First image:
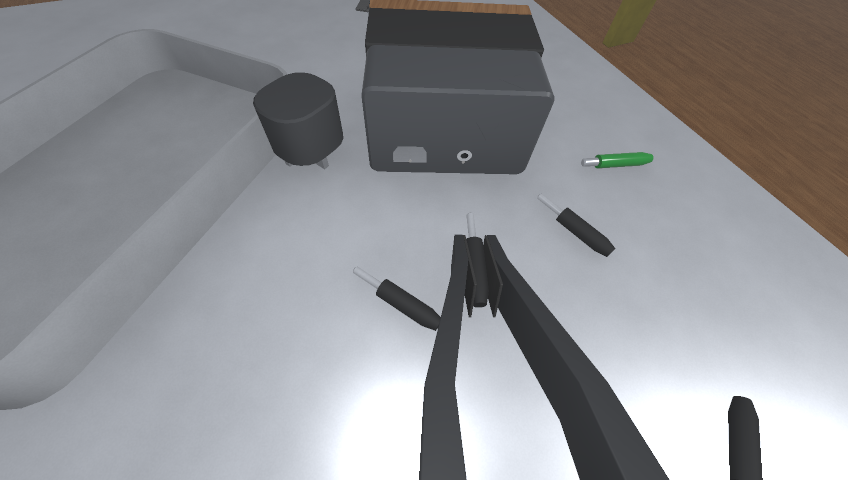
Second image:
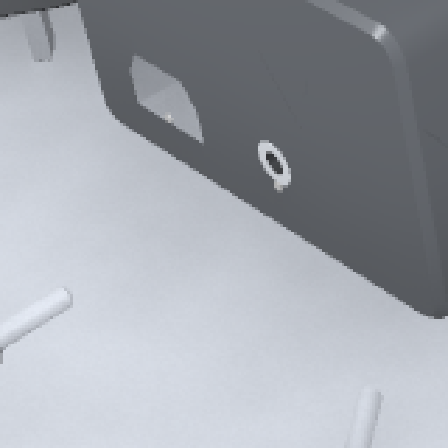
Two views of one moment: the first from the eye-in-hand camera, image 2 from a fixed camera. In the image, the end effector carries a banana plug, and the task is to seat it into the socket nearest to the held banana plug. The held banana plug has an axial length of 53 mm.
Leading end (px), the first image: (469, 214)
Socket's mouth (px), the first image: (464, 155)
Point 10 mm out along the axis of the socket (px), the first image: (465, 167)
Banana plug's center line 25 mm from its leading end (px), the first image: (474, 253)
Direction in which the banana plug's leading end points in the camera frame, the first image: [-0.02, -0.85, 0.53]
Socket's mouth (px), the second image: (274, 163)
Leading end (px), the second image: (68, 294)
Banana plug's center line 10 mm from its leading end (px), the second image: (17, 326)
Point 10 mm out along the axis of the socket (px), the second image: (229, 190)
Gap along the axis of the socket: 43.9 mm
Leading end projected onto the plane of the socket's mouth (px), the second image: (274, 166)
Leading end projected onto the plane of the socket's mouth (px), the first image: (463, 156)

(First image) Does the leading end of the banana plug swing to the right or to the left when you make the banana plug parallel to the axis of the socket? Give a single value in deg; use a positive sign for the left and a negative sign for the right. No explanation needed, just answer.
0

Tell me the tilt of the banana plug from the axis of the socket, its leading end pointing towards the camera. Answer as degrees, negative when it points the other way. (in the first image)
0

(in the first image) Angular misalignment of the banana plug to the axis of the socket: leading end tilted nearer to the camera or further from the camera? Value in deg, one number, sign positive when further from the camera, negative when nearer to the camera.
0
